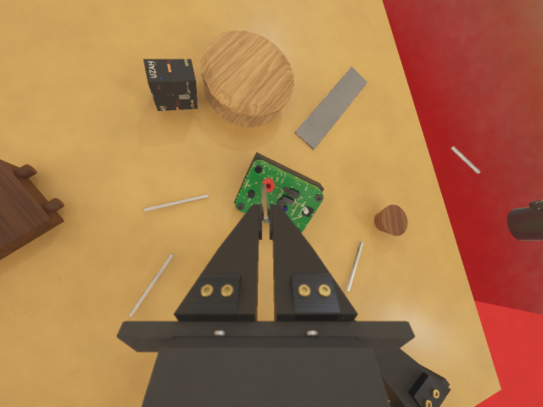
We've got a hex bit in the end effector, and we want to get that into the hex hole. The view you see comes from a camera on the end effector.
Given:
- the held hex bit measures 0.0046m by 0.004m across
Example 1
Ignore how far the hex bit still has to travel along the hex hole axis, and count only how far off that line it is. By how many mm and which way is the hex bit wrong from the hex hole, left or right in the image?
4 mm left
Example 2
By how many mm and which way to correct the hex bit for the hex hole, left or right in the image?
4 mm right
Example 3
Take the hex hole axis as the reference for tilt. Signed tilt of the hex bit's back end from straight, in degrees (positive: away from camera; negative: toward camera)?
+5°
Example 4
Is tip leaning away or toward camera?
toward
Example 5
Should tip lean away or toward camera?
away
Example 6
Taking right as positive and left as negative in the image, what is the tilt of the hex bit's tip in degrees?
-3°
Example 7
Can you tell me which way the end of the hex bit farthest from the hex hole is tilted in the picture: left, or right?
Right
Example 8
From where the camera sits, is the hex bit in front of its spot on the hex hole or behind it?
in front
